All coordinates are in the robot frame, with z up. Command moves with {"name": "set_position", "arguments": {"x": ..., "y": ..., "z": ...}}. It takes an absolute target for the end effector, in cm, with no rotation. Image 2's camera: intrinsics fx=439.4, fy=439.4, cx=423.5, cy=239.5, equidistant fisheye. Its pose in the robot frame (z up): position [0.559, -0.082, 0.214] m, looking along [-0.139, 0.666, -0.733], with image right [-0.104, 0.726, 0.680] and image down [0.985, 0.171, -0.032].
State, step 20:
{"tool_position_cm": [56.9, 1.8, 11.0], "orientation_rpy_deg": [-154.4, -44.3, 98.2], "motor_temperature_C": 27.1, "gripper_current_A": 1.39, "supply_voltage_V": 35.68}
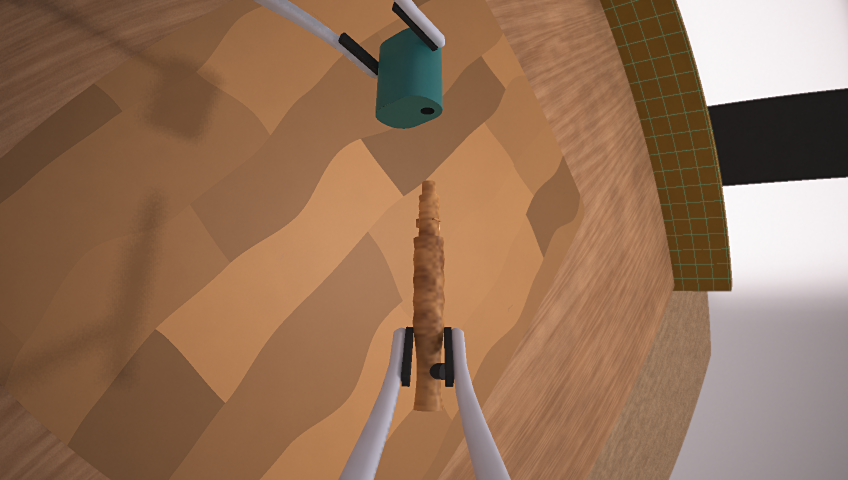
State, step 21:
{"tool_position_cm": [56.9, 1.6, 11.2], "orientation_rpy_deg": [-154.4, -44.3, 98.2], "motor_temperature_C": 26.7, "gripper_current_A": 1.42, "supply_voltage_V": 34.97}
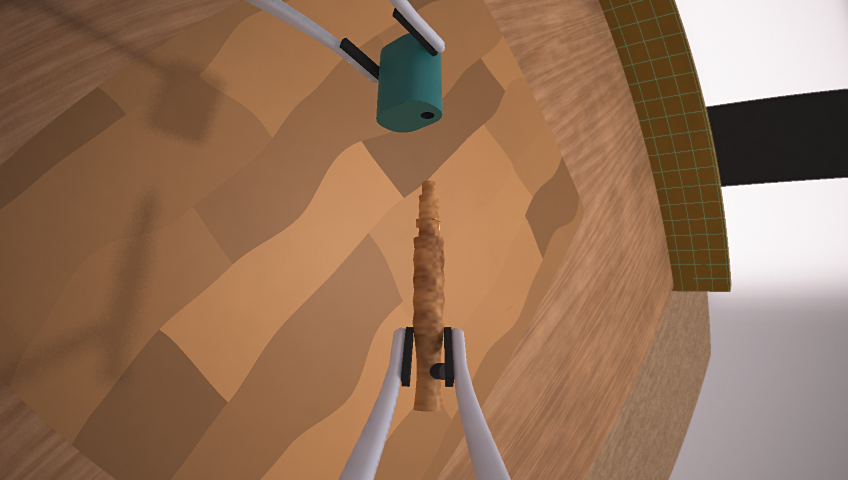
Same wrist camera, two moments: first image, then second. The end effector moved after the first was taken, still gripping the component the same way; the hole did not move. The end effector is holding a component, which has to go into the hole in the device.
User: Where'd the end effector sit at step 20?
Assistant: [56.9, 1.8, 11.0]
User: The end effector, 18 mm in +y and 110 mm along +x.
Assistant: {"name": "set_position", "arguments": {"x": 67.9, "y": 3.4, "z": 11.2}}
